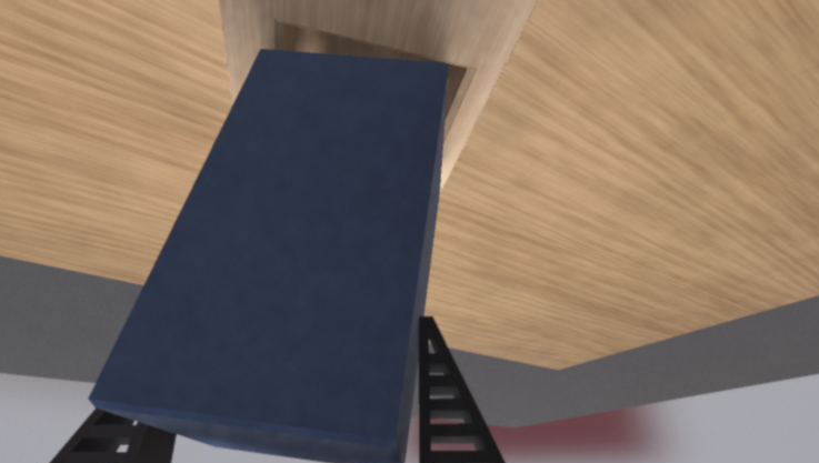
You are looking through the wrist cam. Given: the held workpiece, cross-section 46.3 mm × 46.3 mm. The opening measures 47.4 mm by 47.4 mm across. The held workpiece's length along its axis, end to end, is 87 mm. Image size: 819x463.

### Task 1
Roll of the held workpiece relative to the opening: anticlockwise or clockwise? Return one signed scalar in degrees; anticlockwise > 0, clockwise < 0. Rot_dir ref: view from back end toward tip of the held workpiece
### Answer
15
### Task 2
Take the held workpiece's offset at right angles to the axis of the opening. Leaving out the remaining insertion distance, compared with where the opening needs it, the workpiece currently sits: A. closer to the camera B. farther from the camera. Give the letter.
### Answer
A
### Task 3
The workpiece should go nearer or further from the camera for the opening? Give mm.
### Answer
Further, 2 mm.
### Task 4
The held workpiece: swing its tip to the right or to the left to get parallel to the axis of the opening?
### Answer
Left
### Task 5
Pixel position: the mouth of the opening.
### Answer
(364,121)
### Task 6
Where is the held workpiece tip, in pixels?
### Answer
(364,127)
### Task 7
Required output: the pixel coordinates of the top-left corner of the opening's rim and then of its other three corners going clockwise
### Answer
(282,28), (468,73), (420,183), (282,160)
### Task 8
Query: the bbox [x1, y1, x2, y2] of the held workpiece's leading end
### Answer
[266, 50, 445, 185]
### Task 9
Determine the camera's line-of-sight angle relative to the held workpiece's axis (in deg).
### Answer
45°
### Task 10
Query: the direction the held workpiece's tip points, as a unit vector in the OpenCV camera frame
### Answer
[0.13, -0.86, 0.49]
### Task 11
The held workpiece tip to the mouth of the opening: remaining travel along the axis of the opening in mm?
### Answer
5 mm
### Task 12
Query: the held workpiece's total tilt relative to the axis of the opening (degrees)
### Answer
7°
